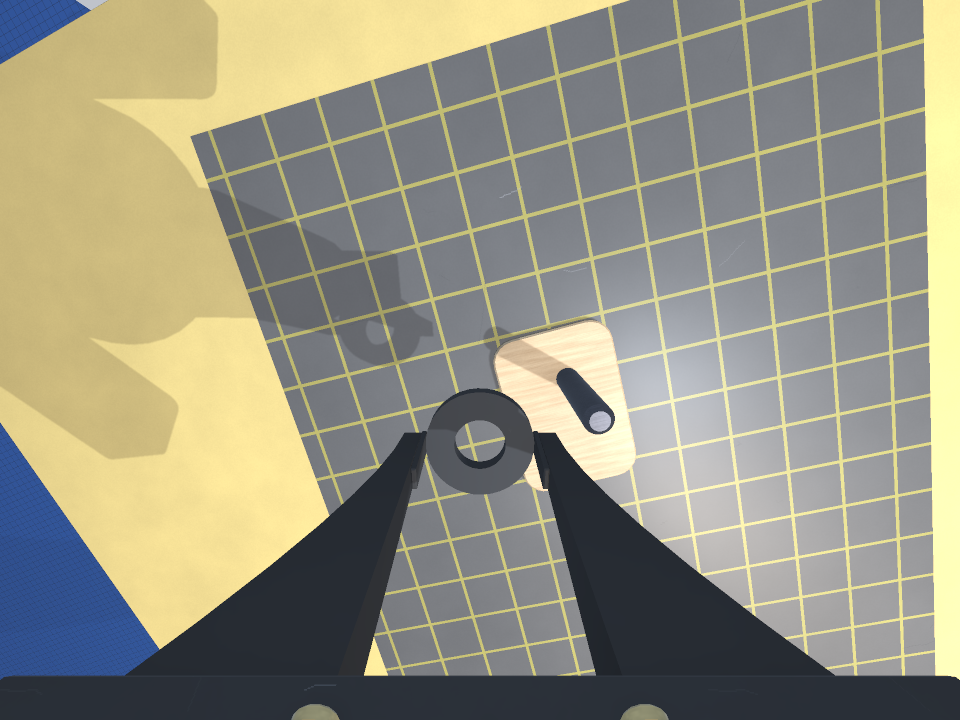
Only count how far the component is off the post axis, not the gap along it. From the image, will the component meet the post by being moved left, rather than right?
No
